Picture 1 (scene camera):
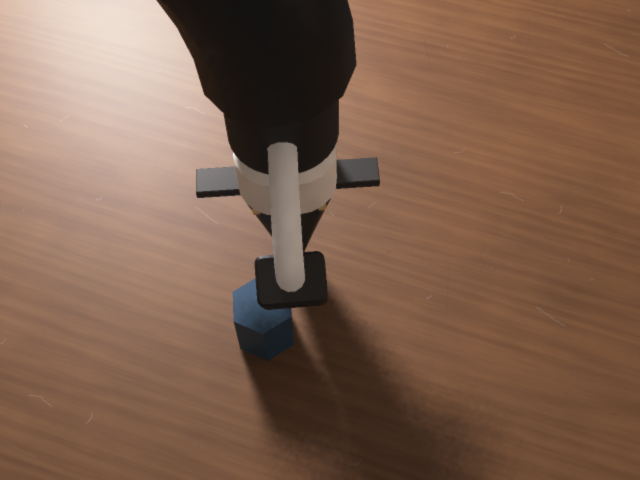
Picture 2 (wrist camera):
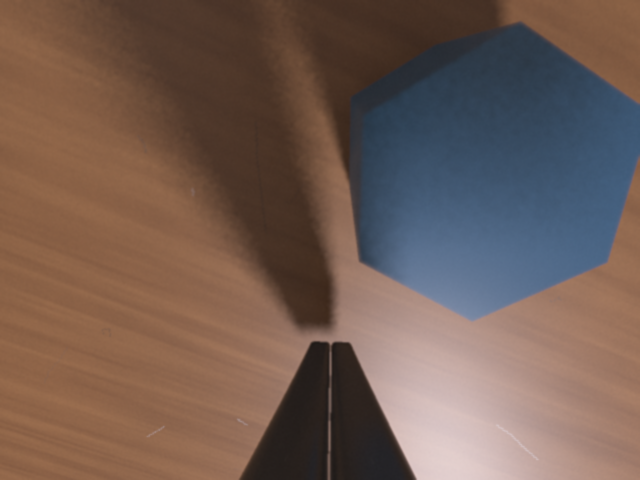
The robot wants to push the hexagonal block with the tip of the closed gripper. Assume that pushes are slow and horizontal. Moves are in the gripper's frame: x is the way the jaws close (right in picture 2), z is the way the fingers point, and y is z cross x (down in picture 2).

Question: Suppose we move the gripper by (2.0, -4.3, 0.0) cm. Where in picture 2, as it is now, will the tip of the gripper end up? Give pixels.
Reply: (433, 192)

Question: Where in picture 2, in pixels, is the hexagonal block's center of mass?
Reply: (450, 161)

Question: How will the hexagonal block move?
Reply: It slides, and turns counterclockwise by about 30° (seen from above).

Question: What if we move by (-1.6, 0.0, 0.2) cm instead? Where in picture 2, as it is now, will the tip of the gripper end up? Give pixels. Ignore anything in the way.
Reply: (266, 355)
